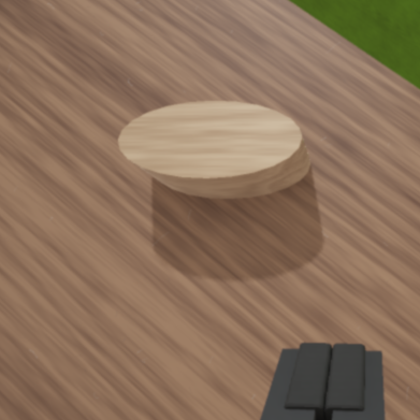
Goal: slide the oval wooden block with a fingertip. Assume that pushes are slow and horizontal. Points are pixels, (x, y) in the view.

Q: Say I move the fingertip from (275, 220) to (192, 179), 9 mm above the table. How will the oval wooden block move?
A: It slides, and turns clockwise by about 15° (seen from above).
